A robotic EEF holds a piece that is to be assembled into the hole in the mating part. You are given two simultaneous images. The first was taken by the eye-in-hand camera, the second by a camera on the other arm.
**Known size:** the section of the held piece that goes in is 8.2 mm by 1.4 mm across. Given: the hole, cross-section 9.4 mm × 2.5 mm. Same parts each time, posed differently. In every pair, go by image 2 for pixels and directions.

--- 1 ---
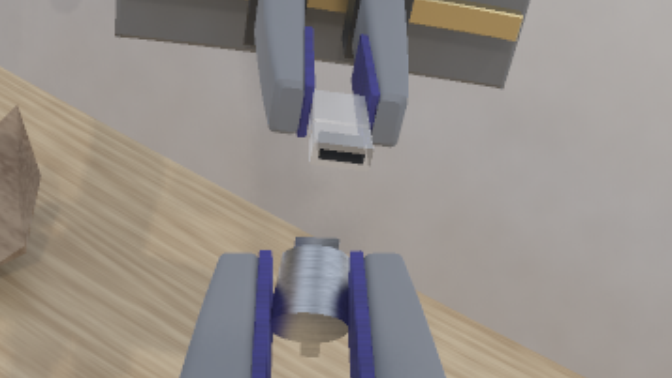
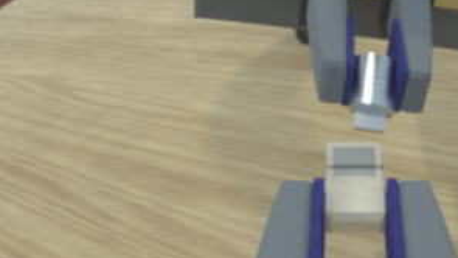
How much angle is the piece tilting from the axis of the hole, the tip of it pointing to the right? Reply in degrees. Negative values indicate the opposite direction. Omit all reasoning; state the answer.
-6

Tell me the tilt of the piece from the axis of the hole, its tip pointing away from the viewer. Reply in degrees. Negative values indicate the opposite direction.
10

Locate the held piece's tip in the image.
[368, 130]

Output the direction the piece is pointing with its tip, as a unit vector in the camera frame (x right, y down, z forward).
[-0.10, 0.70, -0.71]

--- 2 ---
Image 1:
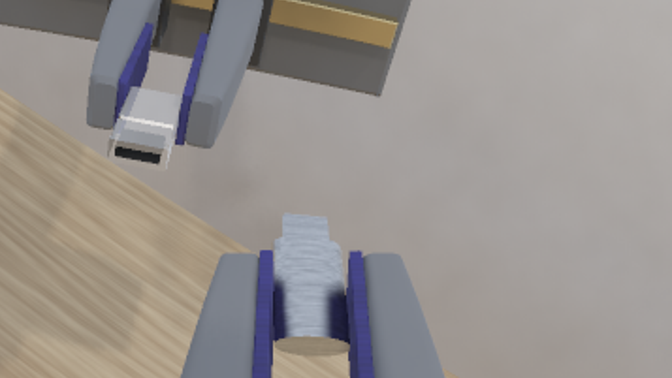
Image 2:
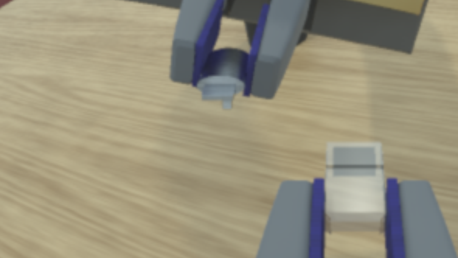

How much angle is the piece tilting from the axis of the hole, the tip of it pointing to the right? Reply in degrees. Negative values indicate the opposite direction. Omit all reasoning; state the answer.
3

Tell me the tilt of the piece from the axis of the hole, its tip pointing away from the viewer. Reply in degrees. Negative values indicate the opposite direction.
-9

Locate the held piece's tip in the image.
[217, 97]

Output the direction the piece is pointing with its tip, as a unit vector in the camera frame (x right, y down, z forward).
[0.08, 0.45, -0.89]

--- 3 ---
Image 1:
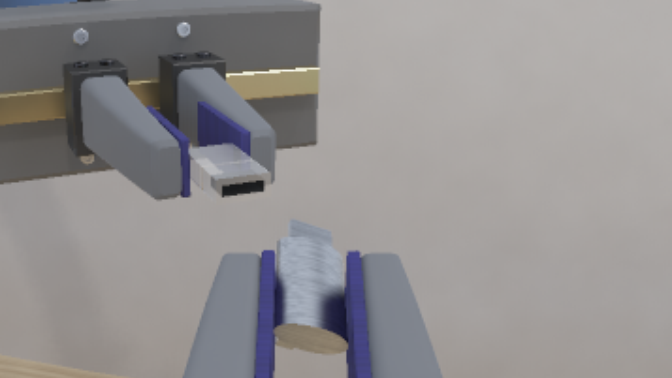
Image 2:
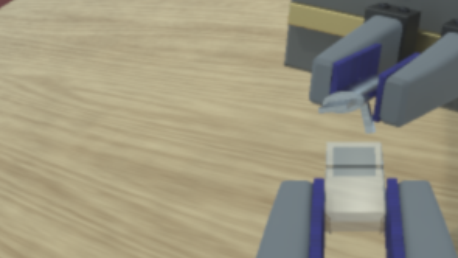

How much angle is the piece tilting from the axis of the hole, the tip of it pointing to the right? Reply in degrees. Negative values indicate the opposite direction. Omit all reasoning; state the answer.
-24

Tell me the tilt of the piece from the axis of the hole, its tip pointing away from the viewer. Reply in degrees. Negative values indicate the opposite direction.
-17

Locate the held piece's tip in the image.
[331, 109]

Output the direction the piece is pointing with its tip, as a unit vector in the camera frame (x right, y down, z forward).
[-0.41, 0.28, -0.87]

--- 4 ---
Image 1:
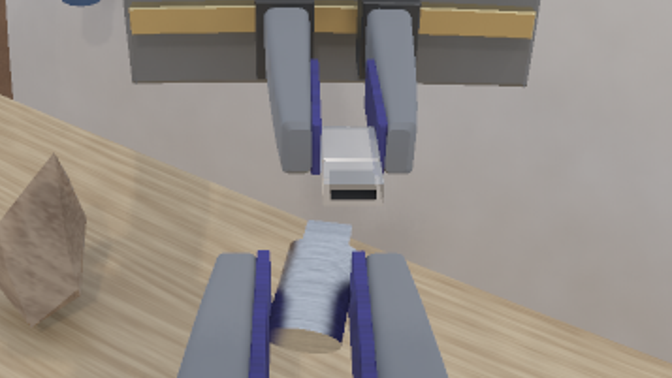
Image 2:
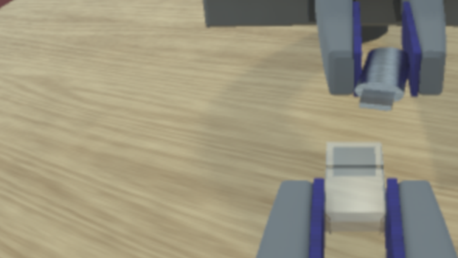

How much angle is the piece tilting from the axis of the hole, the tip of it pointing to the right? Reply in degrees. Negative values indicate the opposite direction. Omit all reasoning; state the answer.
-10

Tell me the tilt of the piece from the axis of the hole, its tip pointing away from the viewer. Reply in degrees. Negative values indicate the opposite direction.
-3

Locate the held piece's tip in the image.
[375, 106]

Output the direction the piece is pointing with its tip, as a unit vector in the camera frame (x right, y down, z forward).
[-0.18, 0.52, -0.83]
